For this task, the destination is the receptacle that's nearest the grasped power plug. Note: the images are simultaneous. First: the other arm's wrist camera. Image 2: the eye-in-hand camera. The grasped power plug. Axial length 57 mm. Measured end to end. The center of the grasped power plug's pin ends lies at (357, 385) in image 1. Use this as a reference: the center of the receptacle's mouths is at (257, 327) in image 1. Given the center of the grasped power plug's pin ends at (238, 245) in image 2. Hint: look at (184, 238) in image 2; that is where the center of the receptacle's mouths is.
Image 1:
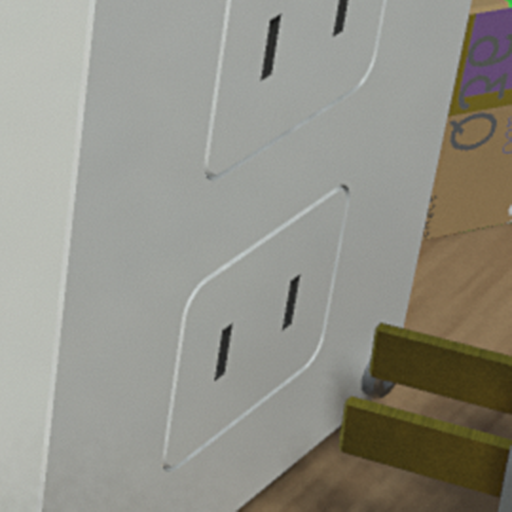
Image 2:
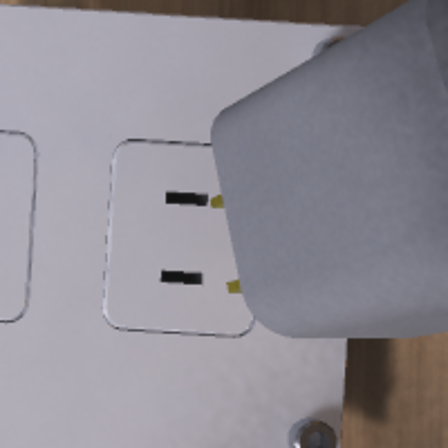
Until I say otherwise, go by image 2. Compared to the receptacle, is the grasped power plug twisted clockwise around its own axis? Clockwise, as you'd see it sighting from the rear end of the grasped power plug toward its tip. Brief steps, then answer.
Across its tip, its midline runs from (229, 199) to (248, 293)
Matched to the receptacle, that would run from (232, 199) to (245, 293)
So it's rolled about 4° anticlockwise
Answer: no

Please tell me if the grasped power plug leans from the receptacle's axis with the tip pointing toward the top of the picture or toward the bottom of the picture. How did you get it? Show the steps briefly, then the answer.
Tip at (238, 245)
30 mm back along its center line: (391, 191)
If it were straight, that would be at (406, 270)
The difference has a component of 76.7 px toward the top of the picture
At about 8.4 px/mm, that's 76.7 / 8.4 = 9.1 mm
Its rear end leans asin(9.1 / 30) = 18° that way, so its tip points toward the bottom of the picture
Answer: down

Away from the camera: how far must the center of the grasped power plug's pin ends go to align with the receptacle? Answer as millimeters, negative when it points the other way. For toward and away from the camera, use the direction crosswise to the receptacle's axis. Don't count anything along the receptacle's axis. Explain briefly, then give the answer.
Image 2: tip at (238, 245), receptacle at (184, 238)
Image 1: tip at (357, 385), receptacle at (257, 327)
Let g be the gap along the axis, d the offset away from image 2's camera, and s the offset downward in image 2
s ≈ -0.1 mm
In image 2 it looks 7.0 mm out along the axis: 0.52 g + 0.85 d = 7.0
In image 1 it looks 11.4 mm out along the axis: 0.92 g + 0.22 d - 0.32 s = 11.4
Solving: g = 12.2 mm, d = 0.8 mm
Answer: -0.8

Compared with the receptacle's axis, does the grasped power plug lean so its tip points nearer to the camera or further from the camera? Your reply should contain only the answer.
further
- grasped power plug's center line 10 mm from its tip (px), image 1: (458, 412)
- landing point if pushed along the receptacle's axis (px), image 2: (189, 238)
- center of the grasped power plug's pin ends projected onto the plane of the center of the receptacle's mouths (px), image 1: (257, 332)
